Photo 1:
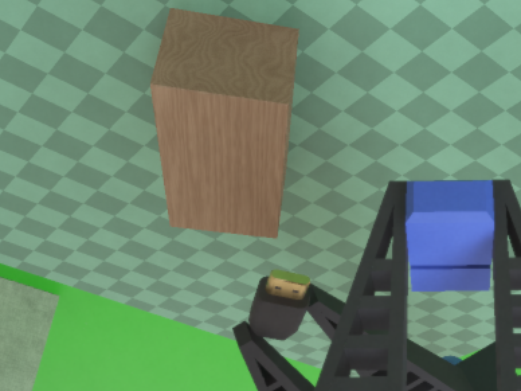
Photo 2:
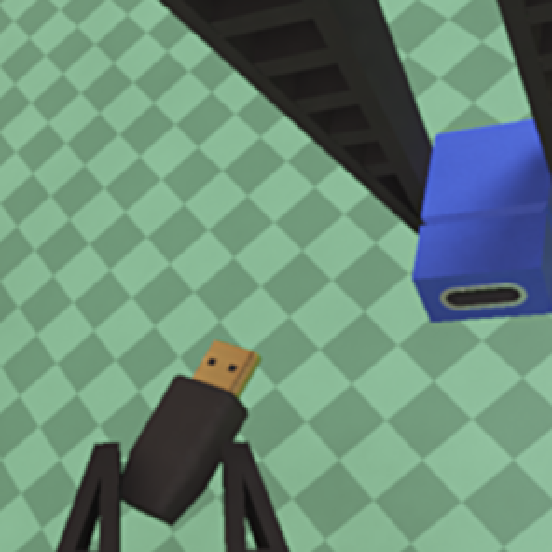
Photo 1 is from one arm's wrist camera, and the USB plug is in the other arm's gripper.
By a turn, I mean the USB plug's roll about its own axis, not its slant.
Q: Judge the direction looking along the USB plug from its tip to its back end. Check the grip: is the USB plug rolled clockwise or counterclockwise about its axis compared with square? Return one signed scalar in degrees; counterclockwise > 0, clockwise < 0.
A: -34.1
